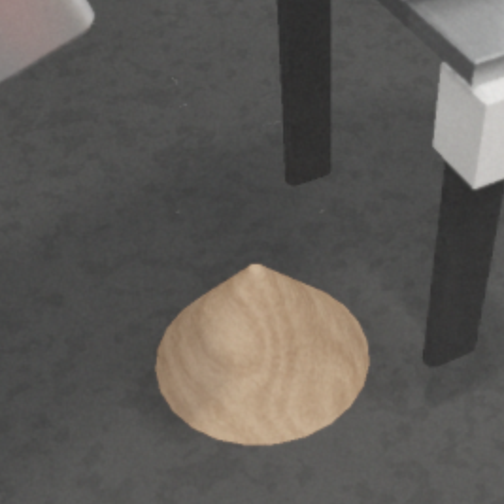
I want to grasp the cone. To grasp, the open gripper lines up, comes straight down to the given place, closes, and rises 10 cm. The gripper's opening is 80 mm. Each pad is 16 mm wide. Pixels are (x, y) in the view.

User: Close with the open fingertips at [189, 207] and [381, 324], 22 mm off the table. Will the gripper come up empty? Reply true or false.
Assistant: true
